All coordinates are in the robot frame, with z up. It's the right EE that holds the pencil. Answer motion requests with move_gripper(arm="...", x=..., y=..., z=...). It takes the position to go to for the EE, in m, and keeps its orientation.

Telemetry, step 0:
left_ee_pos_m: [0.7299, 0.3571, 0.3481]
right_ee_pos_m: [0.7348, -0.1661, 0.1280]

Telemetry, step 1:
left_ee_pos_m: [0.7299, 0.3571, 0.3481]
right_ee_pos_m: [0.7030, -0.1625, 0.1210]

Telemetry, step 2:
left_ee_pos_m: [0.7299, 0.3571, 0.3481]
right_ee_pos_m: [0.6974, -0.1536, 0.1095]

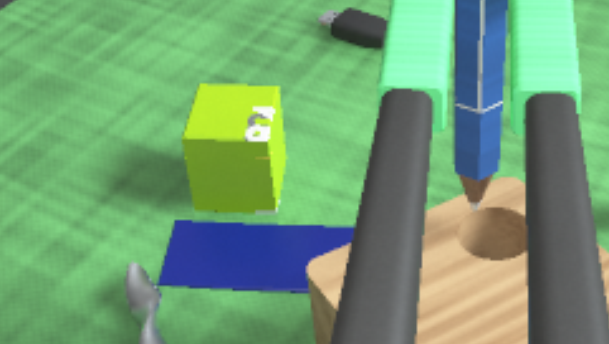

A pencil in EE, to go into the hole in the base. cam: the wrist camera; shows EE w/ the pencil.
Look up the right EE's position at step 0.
[0.7348, -0.1661, 0.1280]

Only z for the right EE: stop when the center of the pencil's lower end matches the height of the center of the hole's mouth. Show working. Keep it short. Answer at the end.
Now at [0.6974, -0.1536, 0.1095]
Move by [0.0000, 0.0000, -0.0047]
x: 0.6974 + 0.0000 = 0.6974
y: -0.1536 + 0.0000 = -0.1536
z: 0.1095 - 0.0047 = 0.1048
So: move_gripper(arm="right", x=0.6974, y=-0.1536, z=0.1048)
